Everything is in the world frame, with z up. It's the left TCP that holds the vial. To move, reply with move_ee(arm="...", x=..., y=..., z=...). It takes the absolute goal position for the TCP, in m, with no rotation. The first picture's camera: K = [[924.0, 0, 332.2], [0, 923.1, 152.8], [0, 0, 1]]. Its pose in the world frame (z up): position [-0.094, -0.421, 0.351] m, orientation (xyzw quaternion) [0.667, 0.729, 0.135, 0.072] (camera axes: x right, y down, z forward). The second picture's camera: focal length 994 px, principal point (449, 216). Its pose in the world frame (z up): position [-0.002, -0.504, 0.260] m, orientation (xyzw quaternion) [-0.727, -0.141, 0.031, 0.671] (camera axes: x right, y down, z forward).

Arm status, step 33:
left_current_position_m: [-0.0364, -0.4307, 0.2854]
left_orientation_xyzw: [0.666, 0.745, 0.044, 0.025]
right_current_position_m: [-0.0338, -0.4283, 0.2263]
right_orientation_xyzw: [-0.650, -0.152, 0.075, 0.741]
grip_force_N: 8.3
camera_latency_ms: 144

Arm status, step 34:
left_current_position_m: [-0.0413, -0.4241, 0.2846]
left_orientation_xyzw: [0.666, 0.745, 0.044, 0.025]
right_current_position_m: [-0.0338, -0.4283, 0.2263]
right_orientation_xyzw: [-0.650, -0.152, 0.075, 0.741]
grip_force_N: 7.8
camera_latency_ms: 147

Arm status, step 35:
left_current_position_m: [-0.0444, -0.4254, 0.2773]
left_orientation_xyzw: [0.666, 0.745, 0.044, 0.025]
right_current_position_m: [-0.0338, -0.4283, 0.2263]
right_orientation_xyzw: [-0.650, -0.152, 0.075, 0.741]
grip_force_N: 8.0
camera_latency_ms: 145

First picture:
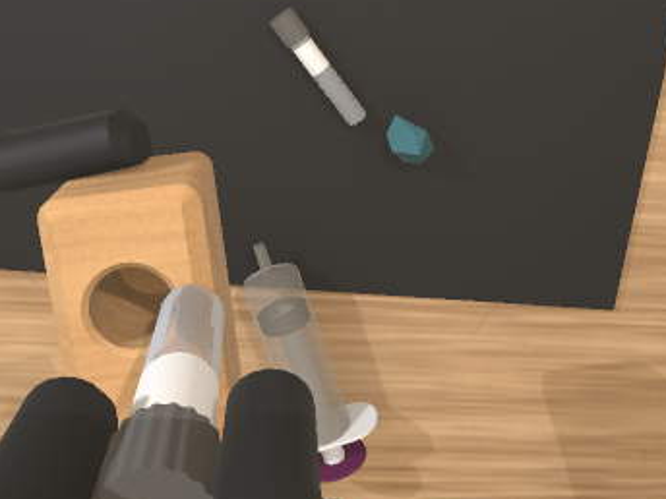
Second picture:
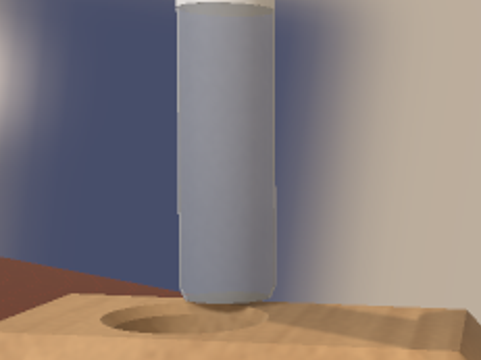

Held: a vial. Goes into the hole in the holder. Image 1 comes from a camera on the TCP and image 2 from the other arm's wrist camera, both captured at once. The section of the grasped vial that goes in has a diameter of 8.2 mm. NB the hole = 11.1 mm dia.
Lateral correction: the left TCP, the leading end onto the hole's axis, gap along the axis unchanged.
move_ee(arm="left", x=-0.0440, y=-0.4332, z=0.2772)

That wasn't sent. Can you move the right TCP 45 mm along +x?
move_ee(arm="right", x=0.0112, y=-0.4283, z=0.2263)

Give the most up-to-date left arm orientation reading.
[0.666, 0.745, 0.044, 0.025]

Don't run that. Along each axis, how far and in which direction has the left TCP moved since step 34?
[-0.0031, -0.0013, -0.0073]
